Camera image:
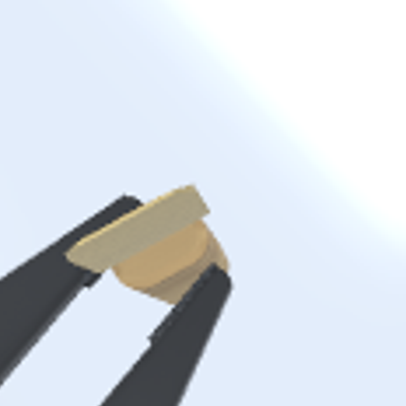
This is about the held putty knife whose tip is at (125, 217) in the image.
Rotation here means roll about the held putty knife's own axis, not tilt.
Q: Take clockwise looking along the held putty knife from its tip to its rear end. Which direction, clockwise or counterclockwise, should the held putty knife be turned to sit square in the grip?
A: Counterclockwise
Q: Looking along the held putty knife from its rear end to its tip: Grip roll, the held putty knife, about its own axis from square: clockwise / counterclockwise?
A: Counterclockwise
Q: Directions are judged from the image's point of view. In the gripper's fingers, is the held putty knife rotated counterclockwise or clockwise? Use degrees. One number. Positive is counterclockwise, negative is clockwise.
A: -21.4
